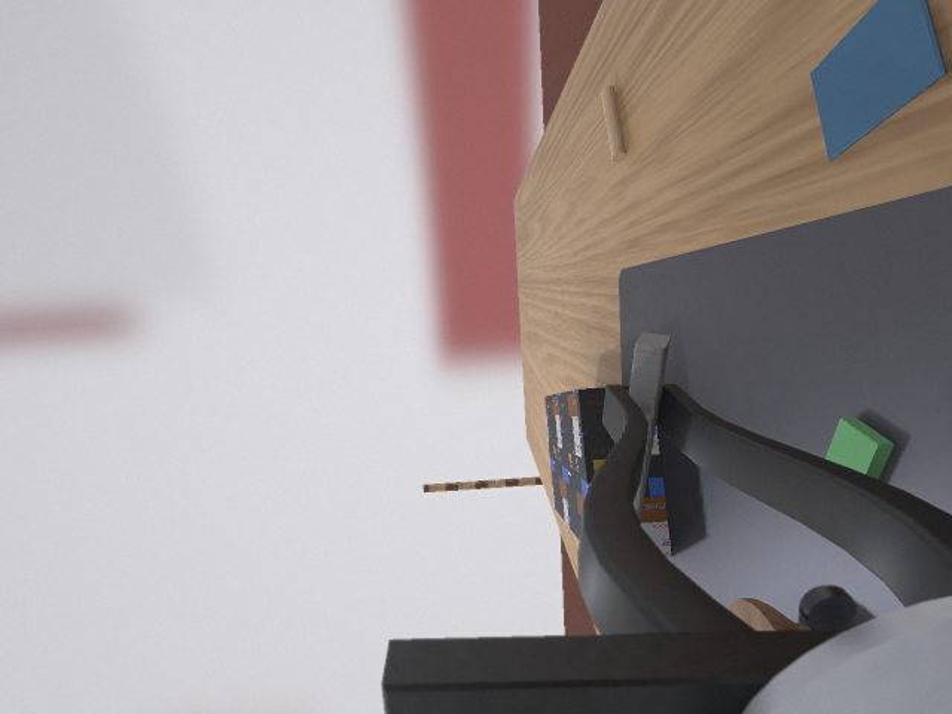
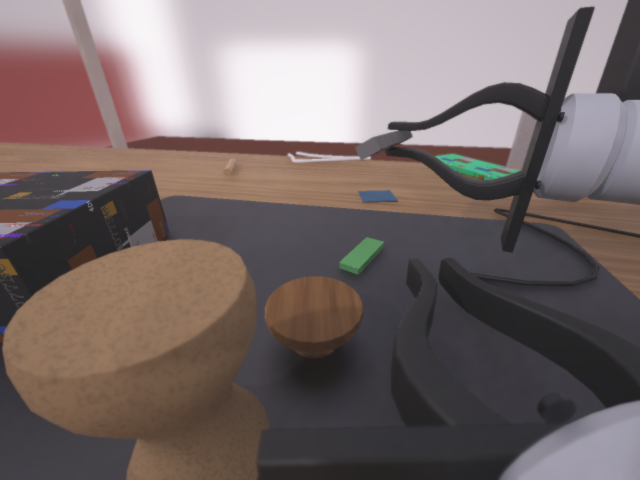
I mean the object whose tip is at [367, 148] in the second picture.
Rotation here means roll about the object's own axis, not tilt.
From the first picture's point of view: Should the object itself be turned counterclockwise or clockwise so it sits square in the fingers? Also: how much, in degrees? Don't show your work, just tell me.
Counterclockwise, 31°
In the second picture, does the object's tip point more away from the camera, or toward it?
Toward
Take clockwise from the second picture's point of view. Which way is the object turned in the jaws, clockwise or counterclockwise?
Counterclockwise
